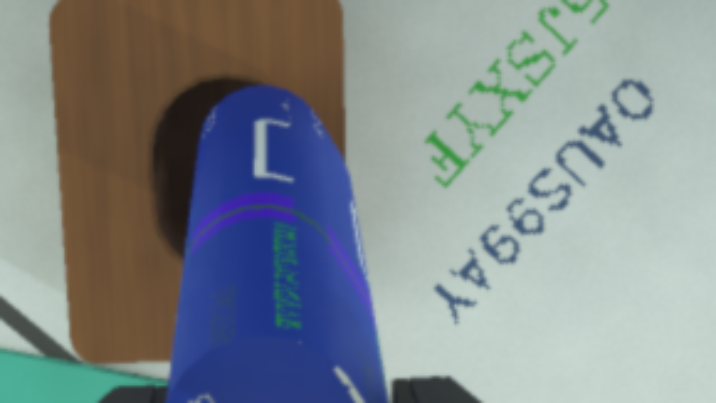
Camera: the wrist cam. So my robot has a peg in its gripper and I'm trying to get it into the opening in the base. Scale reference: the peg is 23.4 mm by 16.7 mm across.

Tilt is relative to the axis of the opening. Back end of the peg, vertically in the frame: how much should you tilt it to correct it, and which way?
10°, up
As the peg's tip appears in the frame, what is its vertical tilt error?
Tip tilted up
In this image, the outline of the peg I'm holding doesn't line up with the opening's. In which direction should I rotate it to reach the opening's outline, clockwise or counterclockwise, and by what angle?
Clockwise, 30°.
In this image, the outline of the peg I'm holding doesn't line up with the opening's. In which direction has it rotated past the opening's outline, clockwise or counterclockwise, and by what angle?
Counterclockwise, 30°.
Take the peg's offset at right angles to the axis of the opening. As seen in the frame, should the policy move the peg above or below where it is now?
Below
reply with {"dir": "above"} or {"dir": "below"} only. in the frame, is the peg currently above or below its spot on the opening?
{"dir": "above"}
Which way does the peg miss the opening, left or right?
right
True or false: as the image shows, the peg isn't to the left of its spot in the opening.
True
